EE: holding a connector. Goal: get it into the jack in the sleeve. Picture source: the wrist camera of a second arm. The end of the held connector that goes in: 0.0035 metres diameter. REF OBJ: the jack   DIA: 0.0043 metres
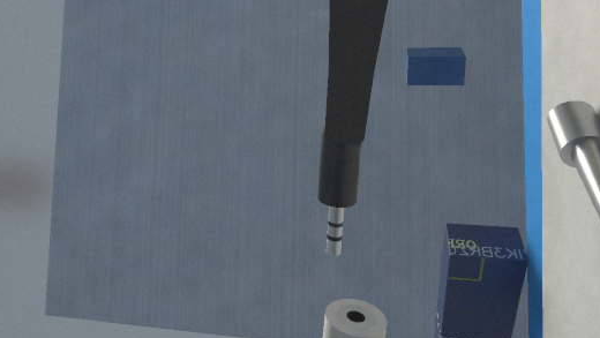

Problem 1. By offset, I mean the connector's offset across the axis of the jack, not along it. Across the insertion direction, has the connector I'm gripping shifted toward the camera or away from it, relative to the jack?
It has shifted away from the camera.

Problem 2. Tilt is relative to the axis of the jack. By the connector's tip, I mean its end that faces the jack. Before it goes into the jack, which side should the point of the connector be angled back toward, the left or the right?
It should be angled back toward the left.

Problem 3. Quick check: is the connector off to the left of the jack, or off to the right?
It's off to the left.

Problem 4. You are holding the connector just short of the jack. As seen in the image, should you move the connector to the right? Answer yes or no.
Yes

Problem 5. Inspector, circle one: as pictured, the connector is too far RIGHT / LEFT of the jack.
Left
